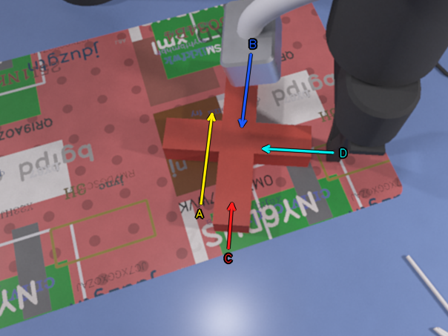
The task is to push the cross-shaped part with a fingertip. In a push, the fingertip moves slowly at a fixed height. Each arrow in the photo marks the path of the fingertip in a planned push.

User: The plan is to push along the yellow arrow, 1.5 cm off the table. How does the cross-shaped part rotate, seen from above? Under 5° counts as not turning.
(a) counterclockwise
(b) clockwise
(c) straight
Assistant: b
